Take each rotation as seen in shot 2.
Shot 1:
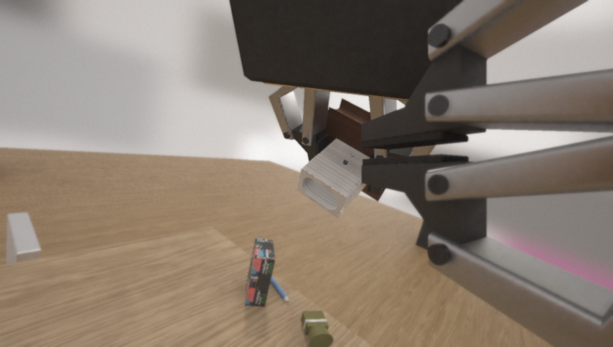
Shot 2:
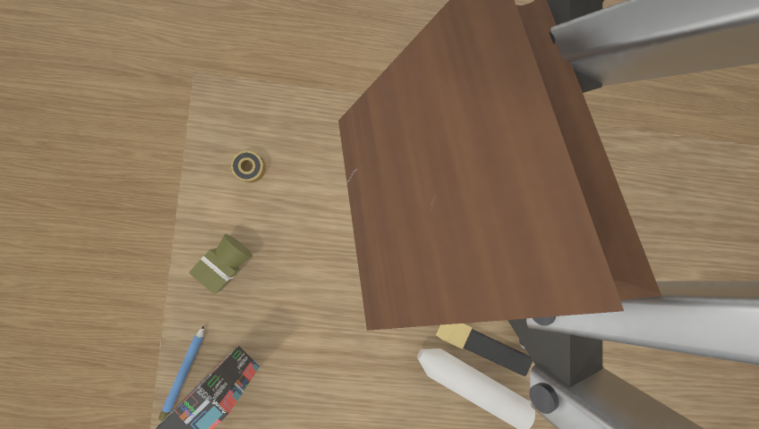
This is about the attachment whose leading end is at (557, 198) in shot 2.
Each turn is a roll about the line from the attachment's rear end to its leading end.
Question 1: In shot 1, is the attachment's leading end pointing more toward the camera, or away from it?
Toward
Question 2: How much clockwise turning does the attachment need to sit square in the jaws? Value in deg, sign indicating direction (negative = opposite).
18
